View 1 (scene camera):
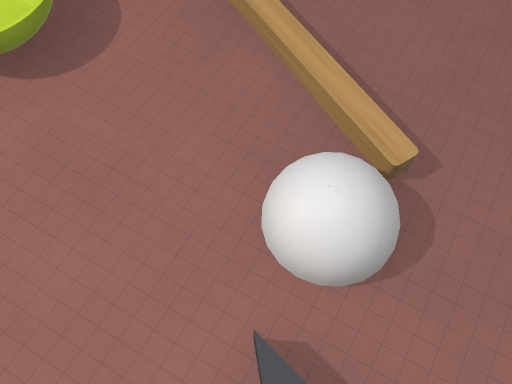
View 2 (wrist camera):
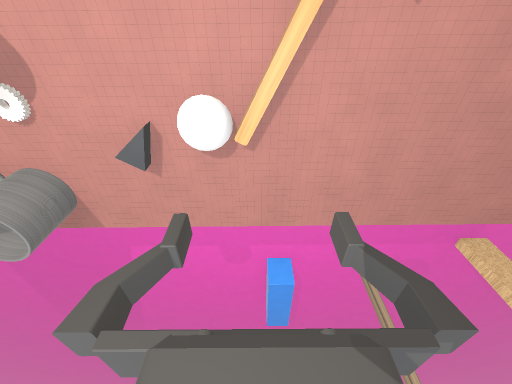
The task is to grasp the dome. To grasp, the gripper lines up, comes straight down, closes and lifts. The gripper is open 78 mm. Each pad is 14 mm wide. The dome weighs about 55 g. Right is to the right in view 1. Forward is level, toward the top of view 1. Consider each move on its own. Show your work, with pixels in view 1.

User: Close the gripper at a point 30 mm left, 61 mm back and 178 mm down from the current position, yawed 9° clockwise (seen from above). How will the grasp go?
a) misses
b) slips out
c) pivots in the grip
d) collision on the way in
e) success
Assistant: Open fingertips: (265, 250) and (361, 138)
Their height above the table: 23 mm
Way in: clear.
The fingers overlap it by 12 mm from their tips.
They meet a corner or a slope.
That's too steep for friction to hold.
Answer: b

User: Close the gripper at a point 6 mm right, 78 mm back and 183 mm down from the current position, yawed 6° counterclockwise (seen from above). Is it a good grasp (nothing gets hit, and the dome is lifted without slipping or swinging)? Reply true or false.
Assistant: Open fingertips: (370, 304) and (416, 164)
Their height above the table: 18 mm
Way in: clear.
The fingers overlap it by 8 mm from their tips.
They meet a corner or a slope.
That's too steep for friction to hold.
Answer: false
